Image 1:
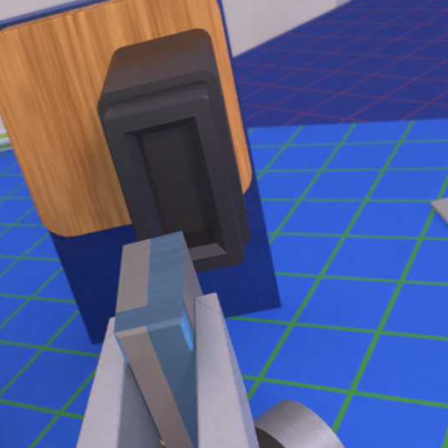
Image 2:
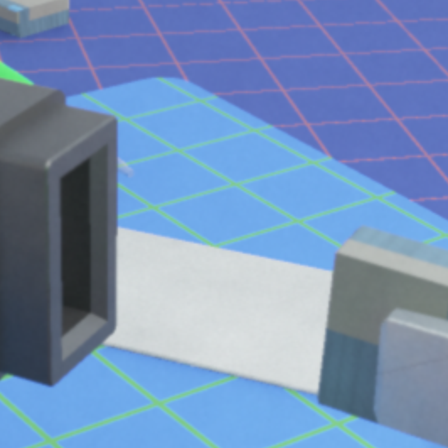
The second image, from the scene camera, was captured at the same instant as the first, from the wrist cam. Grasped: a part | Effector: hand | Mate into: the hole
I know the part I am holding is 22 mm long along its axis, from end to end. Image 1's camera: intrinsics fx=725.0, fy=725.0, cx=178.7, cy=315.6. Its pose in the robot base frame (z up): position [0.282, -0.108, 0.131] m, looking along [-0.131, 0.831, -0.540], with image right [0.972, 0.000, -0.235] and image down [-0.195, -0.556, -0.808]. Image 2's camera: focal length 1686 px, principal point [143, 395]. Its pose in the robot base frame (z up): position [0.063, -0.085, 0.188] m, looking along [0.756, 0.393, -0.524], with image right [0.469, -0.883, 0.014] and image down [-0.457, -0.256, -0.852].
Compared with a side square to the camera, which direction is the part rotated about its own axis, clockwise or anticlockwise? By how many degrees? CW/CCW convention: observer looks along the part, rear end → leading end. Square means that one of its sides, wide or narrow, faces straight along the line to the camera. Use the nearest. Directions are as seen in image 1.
16 degrees anticlockwise
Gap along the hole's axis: 42.1 mm
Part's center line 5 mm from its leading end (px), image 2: [368, 324]
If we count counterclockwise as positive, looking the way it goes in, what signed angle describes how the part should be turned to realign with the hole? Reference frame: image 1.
-2°
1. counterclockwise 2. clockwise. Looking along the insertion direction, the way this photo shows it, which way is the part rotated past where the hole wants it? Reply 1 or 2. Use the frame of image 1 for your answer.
1
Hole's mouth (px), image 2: [84, 253]
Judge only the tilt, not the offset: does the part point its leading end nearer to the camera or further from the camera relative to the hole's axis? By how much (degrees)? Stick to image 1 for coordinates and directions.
3 degrees nearer
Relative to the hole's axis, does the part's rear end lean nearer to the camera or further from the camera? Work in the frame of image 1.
Further
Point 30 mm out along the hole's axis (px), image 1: [177, 268]
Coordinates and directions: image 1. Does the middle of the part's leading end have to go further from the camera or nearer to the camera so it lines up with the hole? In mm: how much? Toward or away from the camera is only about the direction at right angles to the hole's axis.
0.5 mm further
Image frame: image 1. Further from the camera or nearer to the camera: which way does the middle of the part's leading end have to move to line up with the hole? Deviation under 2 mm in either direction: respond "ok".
ok
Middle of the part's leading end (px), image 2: [336, 314]
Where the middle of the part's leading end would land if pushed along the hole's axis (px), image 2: [84, 250]
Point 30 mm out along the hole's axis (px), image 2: [260, 298]
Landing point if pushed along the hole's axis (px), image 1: [177, 194]
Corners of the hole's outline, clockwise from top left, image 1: [135, 140], [187, 128], [216, 247], [168, 257]
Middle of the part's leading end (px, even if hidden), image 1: [176, 303]
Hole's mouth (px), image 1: [177, 196]
